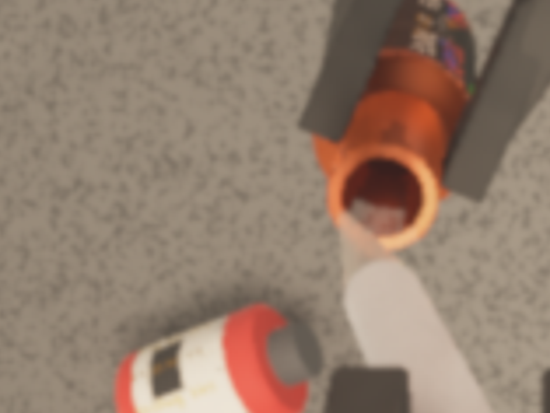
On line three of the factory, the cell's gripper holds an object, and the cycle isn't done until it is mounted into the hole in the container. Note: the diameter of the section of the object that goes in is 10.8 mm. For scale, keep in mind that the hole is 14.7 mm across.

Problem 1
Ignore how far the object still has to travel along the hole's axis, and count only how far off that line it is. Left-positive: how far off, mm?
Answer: 5.6 mm
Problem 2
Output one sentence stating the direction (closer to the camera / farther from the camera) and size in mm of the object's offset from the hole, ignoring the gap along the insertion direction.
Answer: The object is 4.9 mm farther from the camera.
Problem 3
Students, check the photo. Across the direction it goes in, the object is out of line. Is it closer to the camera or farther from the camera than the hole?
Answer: Farther
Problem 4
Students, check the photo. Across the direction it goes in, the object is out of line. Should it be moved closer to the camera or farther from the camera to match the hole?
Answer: Closer
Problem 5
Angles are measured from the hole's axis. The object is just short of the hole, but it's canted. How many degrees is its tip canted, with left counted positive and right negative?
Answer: +13°
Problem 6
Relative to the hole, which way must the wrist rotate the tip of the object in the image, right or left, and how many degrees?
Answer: Right, 13 degrees
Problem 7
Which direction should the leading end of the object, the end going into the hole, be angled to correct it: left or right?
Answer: right
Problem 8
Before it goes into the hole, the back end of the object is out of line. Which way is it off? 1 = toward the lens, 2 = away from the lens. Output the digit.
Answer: 1
